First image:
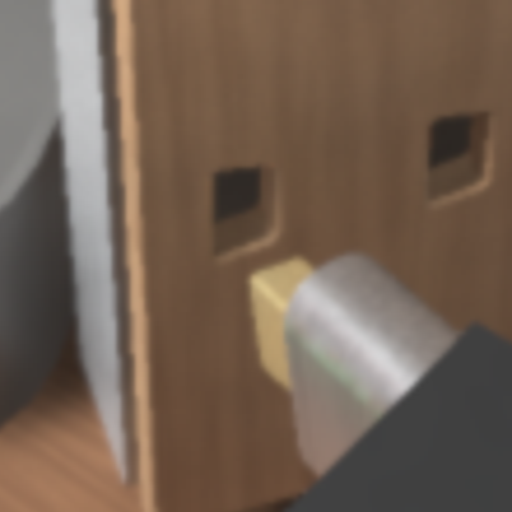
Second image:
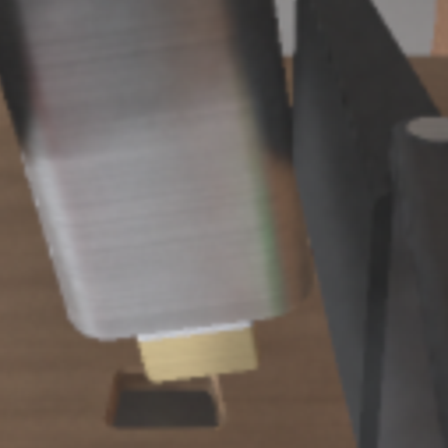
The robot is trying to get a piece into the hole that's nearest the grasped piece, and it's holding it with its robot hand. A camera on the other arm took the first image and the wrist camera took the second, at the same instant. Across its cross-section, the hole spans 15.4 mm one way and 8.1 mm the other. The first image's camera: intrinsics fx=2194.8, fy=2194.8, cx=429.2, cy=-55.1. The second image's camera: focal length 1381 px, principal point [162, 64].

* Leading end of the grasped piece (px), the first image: [281, 307]
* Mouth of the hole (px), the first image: [244, 211]
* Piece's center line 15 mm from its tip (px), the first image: [352, 374]
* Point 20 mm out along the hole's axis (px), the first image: [296, 331]
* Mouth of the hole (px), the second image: [165, 397]
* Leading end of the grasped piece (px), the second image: [204, 353]
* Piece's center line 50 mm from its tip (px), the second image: [138, 52]
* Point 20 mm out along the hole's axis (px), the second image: [166, 331]
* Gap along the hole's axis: 11.9 mm
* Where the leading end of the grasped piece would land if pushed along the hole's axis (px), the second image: [202, 392]
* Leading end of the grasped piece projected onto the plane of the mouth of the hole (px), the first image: [251, 237]
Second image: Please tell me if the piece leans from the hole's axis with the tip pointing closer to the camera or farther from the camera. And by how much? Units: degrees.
Closer, 15.2°
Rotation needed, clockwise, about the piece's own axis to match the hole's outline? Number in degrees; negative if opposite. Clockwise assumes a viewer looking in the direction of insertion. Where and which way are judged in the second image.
+2.5
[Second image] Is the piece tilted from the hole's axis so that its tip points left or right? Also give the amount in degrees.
Right, 10.0°
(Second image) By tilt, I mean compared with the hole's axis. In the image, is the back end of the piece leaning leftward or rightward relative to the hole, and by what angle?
Leftward, 10.0°
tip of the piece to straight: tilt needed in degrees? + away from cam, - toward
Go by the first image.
-5.3°
